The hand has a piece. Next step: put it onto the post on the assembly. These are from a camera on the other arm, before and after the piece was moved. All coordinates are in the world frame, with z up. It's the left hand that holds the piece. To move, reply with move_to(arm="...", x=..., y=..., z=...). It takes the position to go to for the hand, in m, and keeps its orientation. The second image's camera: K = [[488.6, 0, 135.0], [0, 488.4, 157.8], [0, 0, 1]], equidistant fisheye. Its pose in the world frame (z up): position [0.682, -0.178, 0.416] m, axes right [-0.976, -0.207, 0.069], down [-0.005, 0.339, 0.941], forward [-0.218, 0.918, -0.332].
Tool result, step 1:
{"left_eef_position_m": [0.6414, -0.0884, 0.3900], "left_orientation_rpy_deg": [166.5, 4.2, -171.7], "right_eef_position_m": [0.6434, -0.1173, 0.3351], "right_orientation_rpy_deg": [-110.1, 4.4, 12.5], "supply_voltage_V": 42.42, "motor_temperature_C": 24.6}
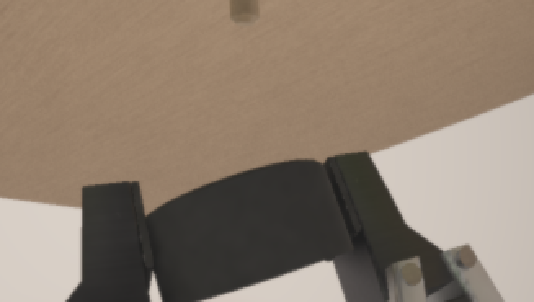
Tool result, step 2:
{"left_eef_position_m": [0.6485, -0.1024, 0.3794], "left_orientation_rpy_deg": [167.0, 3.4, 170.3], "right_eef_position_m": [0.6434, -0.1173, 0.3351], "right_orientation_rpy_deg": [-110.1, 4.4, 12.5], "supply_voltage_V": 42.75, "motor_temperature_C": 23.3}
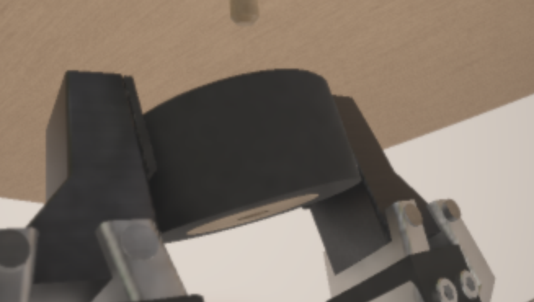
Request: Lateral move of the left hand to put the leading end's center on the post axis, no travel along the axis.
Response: move_to(arm="left", x=0.6447, y=-0.1040, z=0.3800)
